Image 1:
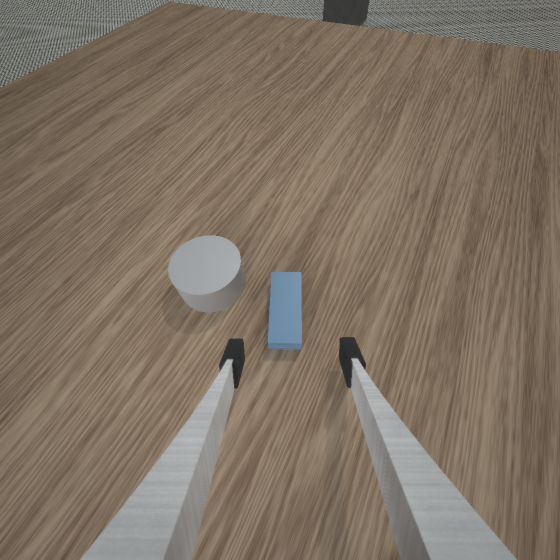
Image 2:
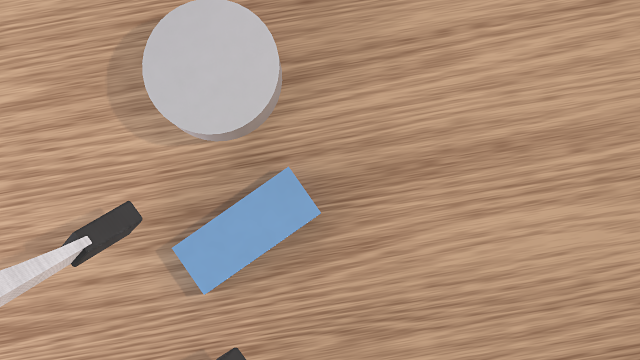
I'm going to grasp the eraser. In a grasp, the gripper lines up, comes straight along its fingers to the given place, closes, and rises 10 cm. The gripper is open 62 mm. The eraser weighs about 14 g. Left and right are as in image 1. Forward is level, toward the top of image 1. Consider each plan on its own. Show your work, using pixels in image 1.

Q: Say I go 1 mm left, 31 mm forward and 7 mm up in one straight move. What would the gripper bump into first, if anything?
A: Path of the gripper's tip: (291, 349) to (289, 301)
Height above the table: 17 mm to 24 mm
Nothing is in the way.
Answer: Nothing

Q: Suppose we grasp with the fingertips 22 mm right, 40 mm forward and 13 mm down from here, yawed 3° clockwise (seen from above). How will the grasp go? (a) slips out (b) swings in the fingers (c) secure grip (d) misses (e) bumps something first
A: Open fingertips: (278, 302) and (360, 304)
Their height above the table: 4 mm
Way in: a finger hits the eraser at (274, 327).
Answer: e
